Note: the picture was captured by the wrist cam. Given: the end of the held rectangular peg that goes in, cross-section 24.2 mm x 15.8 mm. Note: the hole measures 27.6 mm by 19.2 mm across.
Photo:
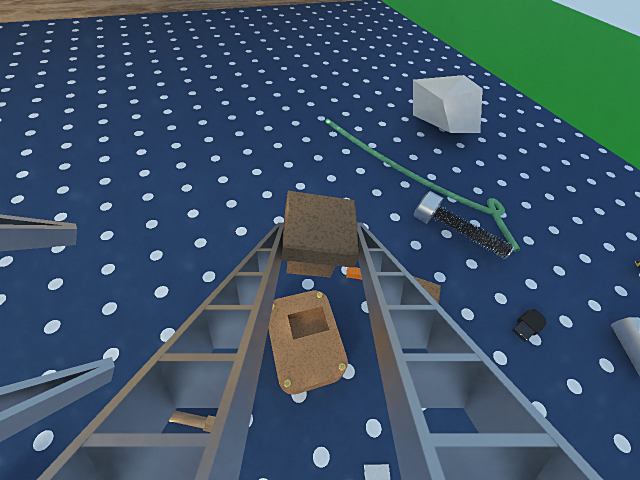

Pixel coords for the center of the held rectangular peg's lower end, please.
(308, 263)

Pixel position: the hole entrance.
(308, 322)

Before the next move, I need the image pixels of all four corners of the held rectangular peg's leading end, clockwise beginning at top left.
(288, 249), (329, 253), (330, 277), (286, 273)

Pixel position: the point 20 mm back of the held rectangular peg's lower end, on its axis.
(315, 242)

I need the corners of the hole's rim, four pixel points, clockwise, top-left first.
(287, 314), (322, 306), (329, 329), (293, 339)

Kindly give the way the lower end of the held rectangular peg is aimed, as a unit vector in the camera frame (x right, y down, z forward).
[-0.20, 0.59, 0.78]

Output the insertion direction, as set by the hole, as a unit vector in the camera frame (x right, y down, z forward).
[-0.07, 0.58, 0.81]

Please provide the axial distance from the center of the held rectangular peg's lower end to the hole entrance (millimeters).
73.1

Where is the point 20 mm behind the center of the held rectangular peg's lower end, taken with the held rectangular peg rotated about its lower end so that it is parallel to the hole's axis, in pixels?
(310, 242)

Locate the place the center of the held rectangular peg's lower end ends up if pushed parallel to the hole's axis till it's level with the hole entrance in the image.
(305, 312)

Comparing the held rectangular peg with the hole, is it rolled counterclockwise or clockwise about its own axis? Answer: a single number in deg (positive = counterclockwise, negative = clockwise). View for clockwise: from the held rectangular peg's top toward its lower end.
-16

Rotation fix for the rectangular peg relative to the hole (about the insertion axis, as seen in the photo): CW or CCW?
CCW

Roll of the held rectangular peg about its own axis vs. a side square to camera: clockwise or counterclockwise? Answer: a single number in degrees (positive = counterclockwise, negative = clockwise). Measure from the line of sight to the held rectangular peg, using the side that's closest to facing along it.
+14

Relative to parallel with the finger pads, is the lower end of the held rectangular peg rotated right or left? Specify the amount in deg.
11° left

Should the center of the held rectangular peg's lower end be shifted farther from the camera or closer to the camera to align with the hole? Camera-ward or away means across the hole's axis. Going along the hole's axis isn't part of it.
Closer

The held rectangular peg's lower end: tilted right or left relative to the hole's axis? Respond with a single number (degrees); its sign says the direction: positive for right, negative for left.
-7

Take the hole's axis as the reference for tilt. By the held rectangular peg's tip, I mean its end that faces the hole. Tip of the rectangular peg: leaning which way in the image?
Left

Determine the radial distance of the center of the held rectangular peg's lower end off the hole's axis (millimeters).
7.7
